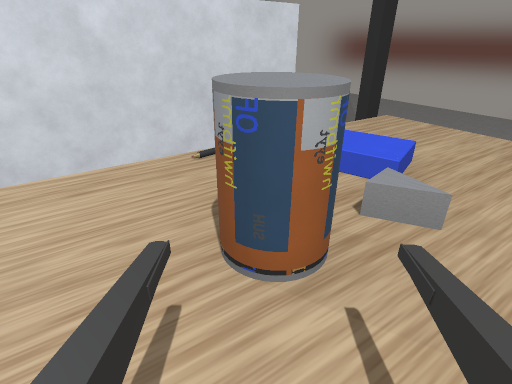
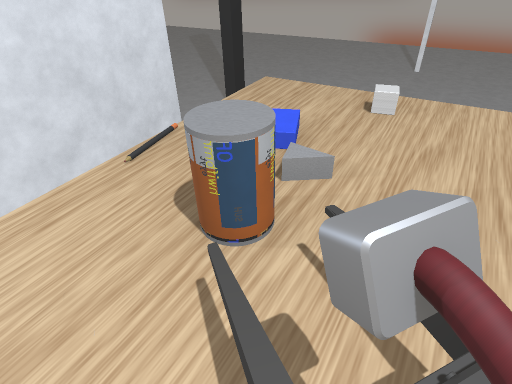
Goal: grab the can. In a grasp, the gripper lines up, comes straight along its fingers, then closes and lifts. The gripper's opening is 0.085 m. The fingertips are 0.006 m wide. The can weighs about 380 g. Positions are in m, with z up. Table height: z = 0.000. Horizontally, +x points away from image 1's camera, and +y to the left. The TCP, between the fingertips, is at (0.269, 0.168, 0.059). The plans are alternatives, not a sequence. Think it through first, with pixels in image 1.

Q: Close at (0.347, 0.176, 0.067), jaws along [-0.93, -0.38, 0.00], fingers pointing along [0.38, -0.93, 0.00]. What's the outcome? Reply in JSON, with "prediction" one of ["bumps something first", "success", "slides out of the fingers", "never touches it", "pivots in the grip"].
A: Open fingertips: (236, 137) and (294, 184)
Their height above the table: 0.067 m
Way in: clear.
The fingers overlap it by 0.025 m from their tips.
Width at the pads: 0.069 m
Once gripped, the pads press on it about 20° from head-on.
Weight: about 380 g
Center of mass: (276, 172)
The pads can hold that.
Answer: {"prediction": "success"}

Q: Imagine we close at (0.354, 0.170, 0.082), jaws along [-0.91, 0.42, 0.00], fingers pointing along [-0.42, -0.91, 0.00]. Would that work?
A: Open fingertips: (236, 149) and (293, 114)
Their height above the table: 0.082 m
Way in: clear.
The fingers overlap it by 0.032 m from their tips.
Width at the pads: 0.072 m
Once gripped, the pads press on it about 10° from head-on.
Weight: about 380 g
Center of mass: (276, 172)
The pads can hold that.
Answer: Yes.
